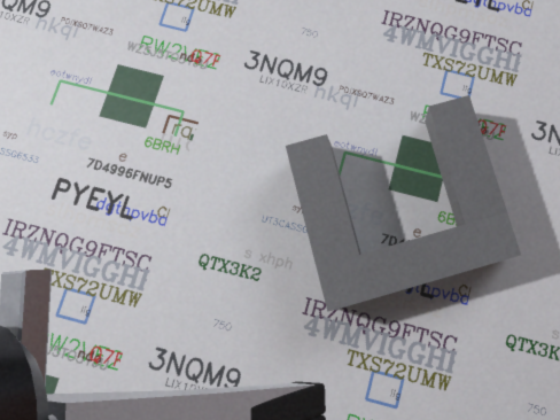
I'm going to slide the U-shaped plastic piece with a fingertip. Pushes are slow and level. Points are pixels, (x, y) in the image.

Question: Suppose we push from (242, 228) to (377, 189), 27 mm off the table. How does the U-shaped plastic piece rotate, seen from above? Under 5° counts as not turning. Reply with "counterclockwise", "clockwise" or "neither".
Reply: clockwise
